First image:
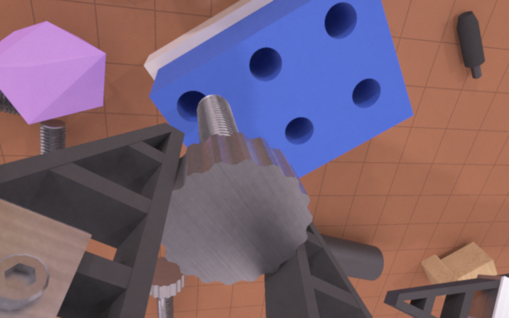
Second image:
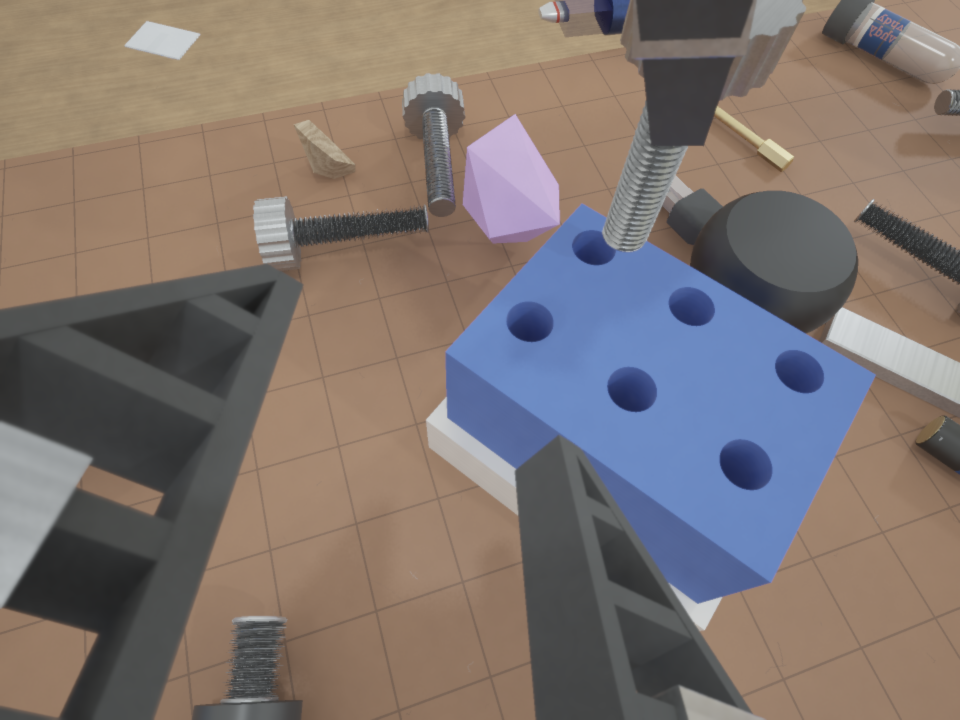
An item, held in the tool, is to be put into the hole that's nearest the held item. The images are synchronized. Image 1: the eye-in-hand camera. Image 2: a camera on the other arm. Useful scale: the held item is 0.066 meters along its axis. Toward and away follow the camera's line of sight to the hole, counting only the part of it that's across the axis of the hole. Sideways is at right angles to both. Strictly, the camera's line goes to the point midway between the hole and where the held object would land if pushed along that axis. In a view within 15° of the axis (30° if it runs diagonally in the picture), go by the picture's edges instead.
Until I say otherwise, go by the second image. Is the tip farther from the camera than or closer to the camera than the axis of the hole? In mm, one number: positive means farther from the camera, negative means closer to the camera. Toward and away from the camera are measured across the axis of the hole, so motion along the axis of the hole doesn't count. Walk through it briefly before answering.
The second image: tip at x=623, y=236, hole at x=594, y=247
The first image: tip at x=213, y=110, hole at x=193, y=106
Let g be the gap along the axis, d the offset away from the second image's camera, and s the offset to the right in the second image
s ≈ 6.7 mm
In the second image it looks 5.1 mm out along the axis: 0.64 g + 0.76 d - 0.02 s = 5.1
In the first image it looks 1.3 mm out along the axis: 0.32 g - 0.65 d - 0.69 s = 1.3
Solving: g = 12.0 mm, d = -3.2 mm
=> -3.2
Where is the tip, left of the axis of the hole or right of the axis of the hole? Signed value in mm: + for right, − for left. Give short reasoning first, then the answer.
Tip at x=623, y=236, hole at x=594, y=247
Gap along the axis ≈ 11.9 mm
Pushed straight in, it lands at x=613, y=263
Its miss has a component of 23.6 px right
Scale that way ≈ 3.52 px/mm
Offset = 23.6 / 3.52 = 6.7 mm
=> 6.7
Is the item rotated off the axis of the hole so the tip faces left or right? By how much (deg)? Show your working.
Tip at x=623, y=236
30 mm back along its center line: x=657, y=149
If it were straight, that would be at x=657, y=149
The difference has a component of 0.0 px right
At about 4.55 px/mm, that's 0.0 / 4.55 = 0.0 mm
Its tail end leans asin(0.0 / 30) = 0° that way
=> 0°
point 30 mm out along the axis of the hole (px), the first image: x=195, y=138
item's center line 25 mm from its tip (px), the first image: x=219, y=138
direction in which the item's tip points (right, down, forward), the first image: [-0.18, -0.46, 0.87]
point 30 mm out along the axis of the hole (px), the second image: x=619, y=170
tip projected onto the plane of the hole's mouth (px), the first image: x=211, y=99
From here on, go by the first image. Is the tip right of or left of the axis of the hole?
right
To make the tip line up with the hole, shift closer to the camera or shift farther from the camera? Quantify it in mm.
2.1 mm farther
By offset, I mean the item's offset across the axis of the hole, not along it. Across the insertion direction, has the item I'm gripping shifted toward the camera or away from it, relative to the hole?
It has shifted toward the camera.
